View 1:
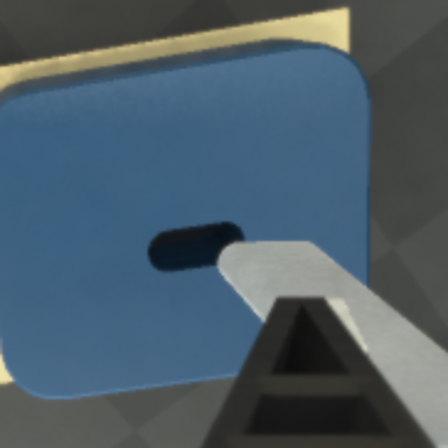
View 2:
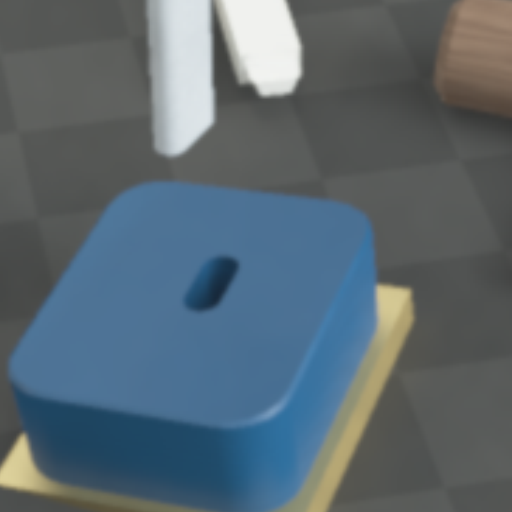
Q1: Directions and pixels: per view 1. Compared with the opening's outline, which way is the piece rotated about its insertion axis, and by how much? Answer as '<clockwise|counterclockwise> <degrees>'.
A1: clockwise 9

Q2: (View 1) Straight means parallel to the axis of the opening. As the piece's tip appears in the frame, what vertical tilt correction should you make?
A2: Tip tilted down

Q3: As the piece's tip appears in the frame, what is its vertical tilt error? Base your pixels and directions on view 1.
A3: Tip tilted up

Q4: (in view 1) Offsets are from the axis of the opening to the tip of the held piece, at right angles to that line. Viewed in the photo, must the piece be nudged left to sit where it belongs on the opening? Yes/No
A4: Yes

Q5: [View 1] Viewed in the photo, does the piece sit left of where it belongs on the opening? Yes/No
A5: No

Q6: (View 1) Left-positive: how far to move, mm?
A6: 3.7 mm

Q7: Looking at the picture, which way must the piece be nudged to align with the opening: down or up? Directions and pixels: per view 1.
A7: Down

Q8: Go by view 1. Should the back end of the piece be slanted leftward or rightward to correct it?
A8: It should be slanted leftward.

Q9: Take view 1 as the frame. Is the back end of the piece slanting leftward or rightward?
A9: It slants rightward.

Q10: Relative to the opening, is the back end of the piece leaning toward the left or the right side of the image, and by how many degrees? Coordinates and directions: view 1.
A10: Toward the right side, 5 degrees
